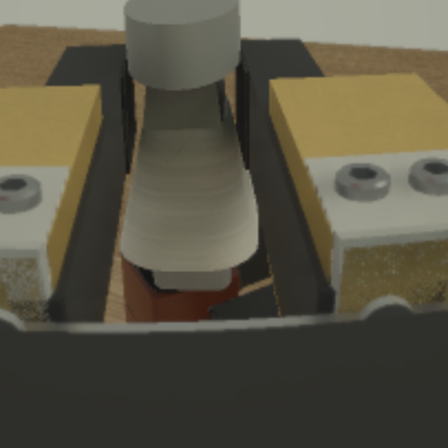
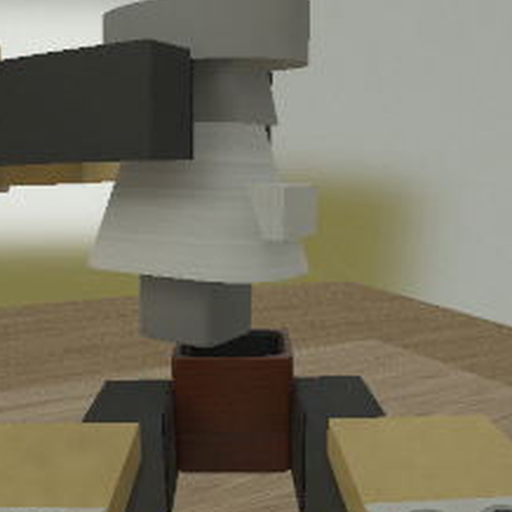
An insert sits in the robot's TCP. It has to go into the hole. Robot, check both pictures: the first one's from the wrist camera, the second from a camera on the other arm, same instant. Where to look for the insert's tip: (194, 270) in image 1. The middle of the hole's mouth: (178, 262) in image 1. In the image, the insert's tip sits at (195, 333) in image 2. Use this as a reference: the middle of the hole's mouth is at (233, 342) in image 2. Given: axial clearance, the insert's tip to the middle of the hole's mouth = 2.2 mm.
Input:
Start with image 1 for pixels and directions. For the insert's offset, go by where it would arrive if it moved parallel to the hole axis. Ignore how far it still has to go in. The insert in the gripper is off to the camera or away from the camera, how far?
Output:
To the camera, 6.4 mm.
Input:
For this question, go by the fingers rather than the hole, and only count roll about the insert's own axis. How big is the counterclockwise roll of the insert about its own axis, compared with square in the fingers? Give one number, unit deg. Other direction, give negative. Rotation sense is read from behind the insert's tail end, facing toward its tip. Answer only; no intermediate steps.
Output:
-5
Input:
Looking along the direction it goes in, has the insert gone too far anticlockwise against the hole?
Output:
No
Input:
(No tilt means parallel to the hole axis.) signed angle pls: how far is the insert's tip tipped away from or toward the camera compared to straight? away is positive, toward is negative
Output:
-2°
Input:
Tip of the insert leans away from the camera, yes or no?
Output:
No
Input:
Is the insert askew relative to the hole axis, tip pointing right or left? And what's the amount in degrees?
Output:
1° right
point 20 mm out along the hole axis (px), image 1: (176, 193)
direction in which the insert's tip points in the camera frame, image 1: [0.05, 0.96, 0.26]
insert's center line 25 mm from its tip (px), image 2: (197, 209)
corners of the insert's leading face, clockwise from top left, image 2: (138, 336), (185, 320), (252, 331), (208, 348)
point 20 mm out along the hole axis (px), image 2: (230, 244)
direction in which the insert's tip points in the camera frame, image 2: [-0.01, 0.95, 0.31]
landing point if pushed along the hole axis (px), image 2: (196, 344)
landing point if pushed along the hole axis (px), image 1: (194, 277)
